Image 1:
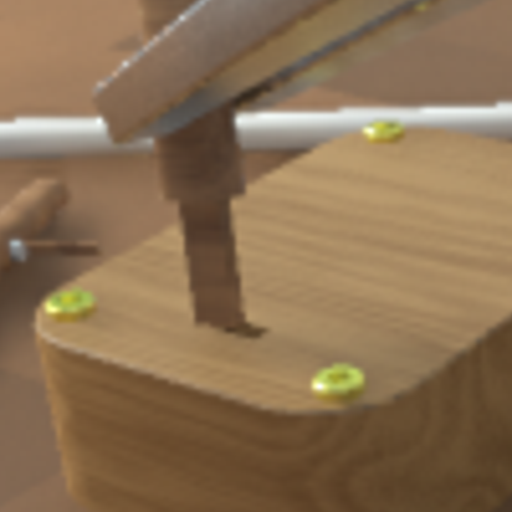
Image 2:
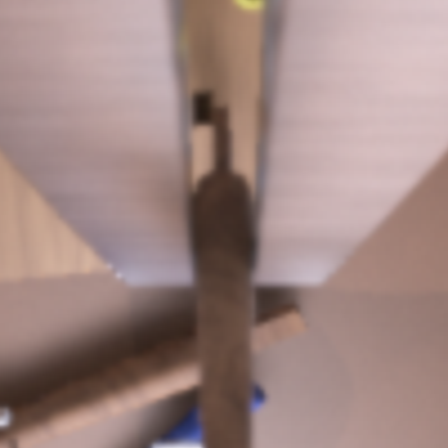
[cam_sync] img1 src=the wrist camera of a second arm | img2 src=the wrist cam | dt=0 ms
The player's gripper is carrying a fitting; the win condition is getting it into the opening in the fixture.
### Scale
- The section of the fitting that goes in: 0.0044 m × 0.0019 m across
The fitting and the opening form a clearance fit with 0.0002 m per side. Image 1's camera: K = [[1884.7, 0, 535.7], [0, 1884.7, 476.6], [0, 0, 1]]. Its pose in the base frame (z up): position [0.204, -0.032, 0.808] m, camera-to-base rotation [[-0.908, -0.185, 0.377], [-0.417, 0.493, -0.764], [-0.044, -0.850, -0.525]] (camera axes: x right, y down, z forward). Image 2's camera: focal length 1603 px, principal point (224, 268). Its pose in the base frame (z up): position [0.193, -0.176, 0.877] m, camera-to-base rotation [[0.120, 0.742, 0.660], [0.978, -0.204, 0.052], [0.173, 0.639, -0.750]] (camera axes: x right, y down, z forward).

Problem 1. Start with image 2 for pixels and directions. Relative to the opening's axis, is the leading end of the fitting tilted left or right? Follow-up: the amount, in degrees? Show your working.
Leading end at (222, 120)
30 mm back along its center line: (224, 320)
If it were straight, that would be at (273, 290)
The difference has a component of 55.9 px left
At about 9.88 px/mm, that's 55.9 / 9.88 = 5.7 mm
Its rear end leans asin(5.7 / 30) = 11° that way, so its leading end points right
Answer: right, 11°

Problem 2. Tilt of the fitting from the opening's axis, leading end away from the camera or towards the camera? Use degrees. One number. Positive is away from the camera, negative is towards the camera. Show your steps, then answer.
Leading end at (222, 120)
30 mm back along its center line: (224, 320)
If it were straight, that would be at (273, 290)
The difference has a component of 20.1 px away from the camera
At about 7.24 px/mm, that's 20.1 / 7.24 = 2.8 mm
Its rear end leans asin(2.8 / 30) = 5° that way, so its leading end points towards the camera
Answer: -5

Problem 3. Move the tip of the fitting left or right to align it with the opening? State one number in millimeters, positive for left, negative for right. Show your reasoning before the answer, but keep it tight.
Leading end at (222, 120), opening at (203, 108)
Gap along the axis ≈ 1.3 mm
Pushed straight in, it lands at (220, 113)
Its miss has a component of 15.2 px right
Scale that way ≈ 8.72 px/mm
Offset = 15.2 / 8.72 = 1.7 mm
Answer: 1.7

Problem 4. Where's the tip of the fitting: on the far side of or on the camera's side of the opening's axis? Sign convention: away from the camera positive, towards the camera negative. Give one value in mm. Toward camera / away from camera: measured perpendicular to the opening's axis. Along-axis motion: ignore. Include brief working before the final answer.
Image 2: leading end at (222, 120), opening at (203, 108)
Image 1: leading end at (220, 324), opening at (243, 329)
Let g be the gap along the axis, d the offset away from image 2's camera, and s the offset to the right in image 2
s ≈ 1.7 mm
In image 2 it looks 1.9 mm out along the axis: 0.58 g + 0.81 d - 0.01 s = 1.9
In image 1 it looks 0.8 mm out along the axis: 0.9 g + 0.22 d - 0.39 s = 0.8
Solving: g = 1.3 mm, d = 1.5 mm
Answer: 1.5

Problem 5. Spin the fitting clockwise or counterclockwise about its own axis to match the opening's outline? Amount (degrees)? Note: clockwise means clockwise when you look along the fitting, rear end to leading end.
Hard to tell from this view: somewhere between 15° clockwise and 14° counterclockwise. I'd look again from closer, or from another side.
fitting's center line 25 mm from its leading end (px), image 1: (184, 55)
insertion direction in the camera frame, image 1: [0.04, 0.85, 0.52]
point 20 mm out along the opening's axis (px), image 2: (234, 215)
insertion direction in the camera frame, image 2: [-0.17, -0.64, 0.75]
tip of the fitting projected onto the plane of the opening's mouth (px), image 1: (222, 336)
